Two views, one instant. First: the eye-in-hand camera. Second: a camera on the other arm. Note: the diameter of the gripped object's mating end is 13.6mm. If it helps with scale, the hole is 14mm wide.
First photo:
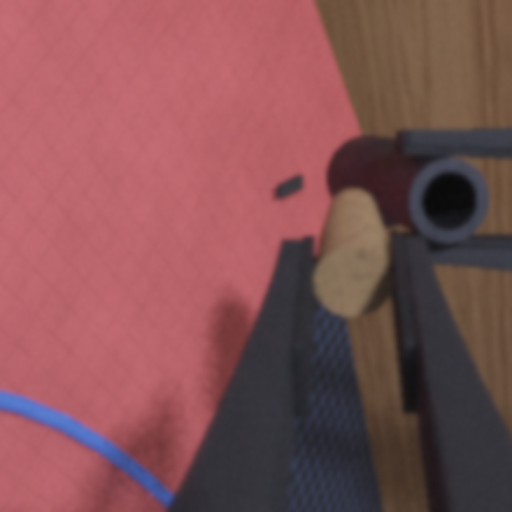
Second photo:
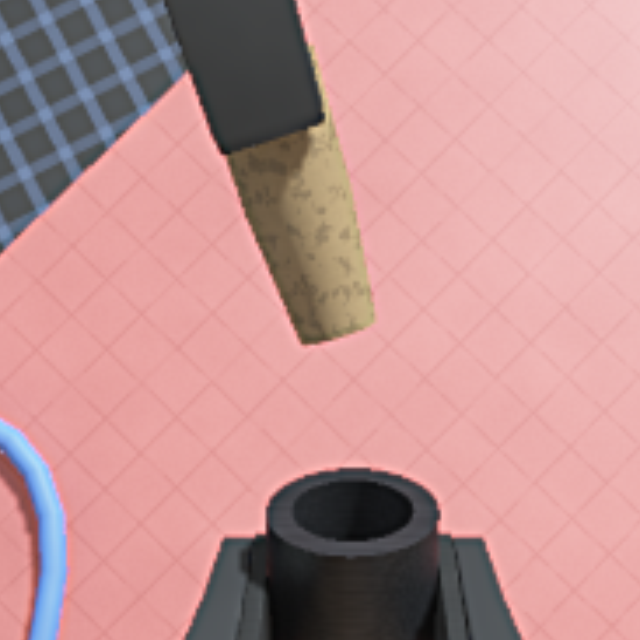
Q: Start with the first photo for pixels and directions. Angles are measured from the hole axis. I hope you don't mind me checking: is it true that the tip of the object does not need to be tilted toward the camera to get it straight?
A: No

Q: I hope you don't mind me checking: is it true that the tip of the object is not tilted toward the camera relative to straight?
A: Yes

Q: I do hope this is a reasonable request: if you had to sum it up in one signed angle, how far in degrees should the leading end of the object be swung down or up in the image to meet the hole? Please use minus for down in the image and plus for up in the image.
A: -20°

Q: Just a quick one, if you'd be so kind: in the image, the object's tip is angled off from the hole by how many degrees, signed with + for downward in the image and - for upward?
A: -20°

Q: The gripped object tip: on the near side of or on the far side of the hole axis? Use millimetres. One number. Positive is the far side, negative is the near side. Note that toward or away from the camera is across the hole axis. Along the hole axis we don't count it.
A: -24.6

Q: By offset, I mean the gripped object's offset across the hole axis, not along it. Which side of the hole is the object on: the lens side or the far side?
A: the lens side

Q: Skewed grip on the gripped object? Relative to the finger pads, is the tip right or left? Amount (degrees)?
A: 0°
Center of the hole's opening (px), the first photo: [449, 200]
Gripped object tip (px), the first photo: [352, 211]
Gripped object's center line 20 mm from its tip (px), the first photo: [353, 250]
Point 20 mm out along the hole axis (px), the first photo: [482, 210]
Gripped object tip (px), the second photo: [338, 331]
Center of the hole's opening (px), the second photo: [352, 509]
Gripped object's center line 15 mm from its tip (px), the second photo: [302, 215]
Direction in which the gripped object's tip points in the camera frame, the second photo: [0.29, 0.90, 0.32]
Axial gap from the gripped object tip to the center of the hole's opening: 10.7 mm
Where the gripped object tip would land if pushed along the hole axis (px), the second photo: [339, 408]
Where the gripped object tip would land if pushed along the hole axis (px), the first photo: [340, 205]

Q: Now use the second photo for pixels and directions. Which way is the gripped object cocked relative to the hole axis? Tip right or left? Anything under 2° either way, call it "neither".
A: Right
